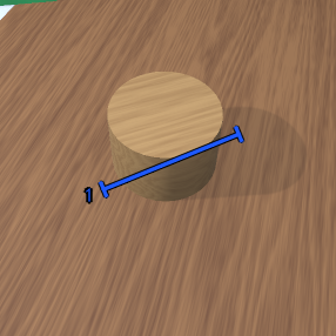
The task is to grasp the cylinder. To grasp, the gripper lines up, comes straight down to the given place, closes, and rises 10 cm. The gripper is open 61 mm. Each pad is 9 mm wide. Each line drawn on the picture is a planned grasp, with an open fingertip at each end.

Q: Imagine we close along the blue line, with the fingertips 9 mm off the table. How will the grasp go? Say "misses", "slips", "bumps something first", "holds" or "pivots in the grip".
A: holds
